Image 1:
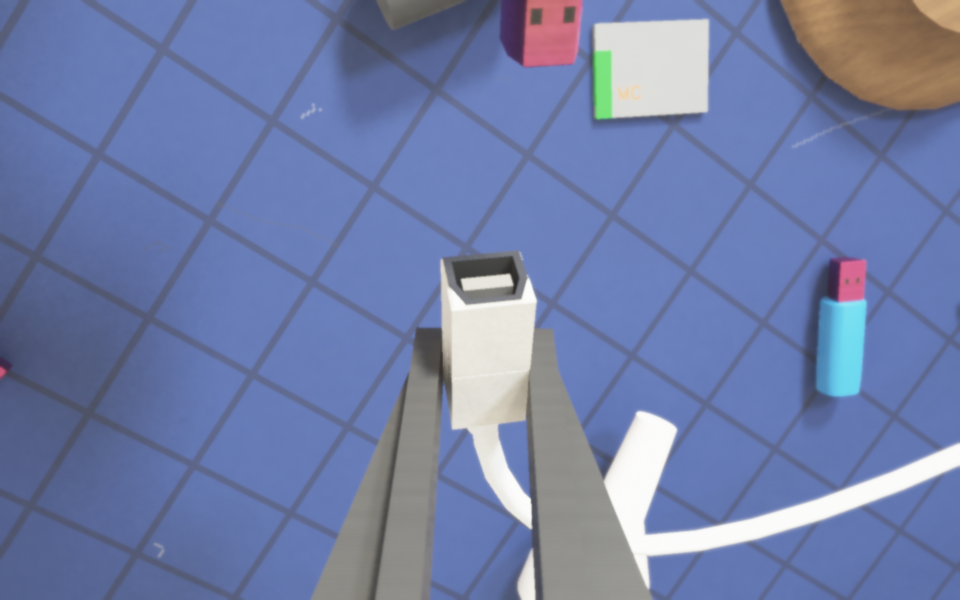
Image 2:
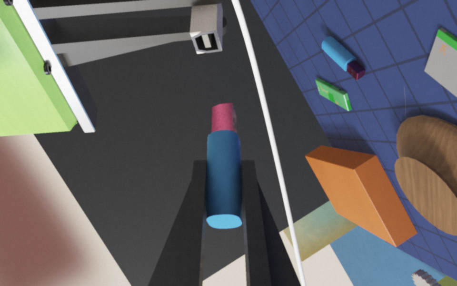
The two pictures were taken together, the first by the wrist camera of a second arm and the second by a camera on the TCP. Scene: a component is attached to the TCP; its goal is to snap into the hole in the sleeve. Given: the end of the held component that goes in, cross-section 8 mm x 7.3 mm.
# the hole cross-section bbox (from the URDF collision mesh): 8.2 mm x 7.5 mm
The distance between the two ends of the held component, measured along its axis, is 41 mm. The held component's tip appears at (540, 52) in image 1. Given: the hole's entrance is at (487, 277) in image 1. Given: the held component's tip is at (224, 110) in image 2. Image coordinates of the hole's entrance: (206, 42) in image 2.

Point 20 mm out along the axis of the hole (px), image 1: (491, 142)
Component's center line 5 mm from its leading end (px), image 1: (544, 8)
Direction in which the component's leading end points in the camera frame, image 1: [-0.02, 0.74, 0.67]
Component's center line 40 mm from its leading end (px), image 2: (224, 220)
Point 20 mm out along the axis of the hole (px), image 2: (204, 83)
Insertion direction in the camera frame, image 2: [0.00, -0.85, 0.53]
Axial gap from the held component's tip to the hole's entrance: 27.5 mm
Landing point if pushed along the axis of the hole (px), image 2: (224, 52)
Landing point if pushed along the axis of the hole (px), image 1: (526, 245)
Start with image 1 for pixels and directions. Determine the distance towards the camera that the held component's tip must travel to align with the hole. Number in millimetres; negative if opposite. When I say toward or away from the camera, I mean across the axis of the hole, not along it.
7.0
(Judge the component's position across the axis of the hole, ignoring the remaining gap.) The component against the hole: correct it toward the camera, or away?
toward the camera
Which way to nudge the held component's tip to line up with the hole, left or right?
Left
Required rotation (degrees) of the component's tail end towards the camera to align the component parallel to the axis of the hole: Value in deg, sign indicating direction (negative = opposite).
1
